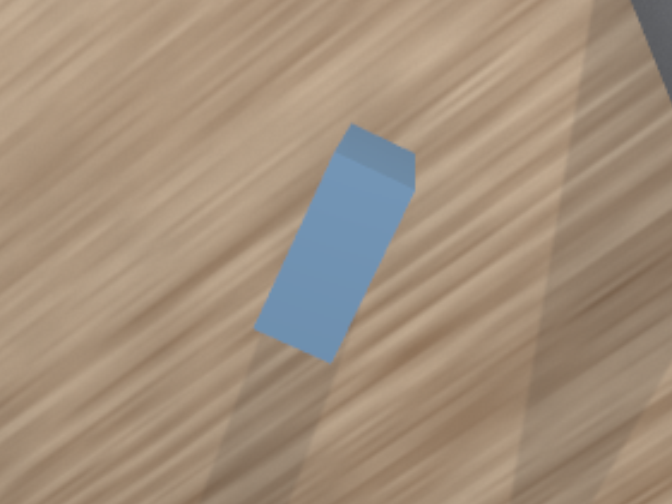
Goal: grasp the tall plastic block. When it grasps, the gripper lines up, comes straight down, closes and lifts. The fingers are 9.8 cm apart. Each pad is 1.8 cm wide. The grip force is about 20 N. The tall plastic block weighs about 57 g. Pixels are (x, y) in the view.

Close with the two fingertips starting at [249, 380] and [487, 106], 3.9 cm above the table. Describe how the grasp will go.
It's held firmly, and lifts cleanly.
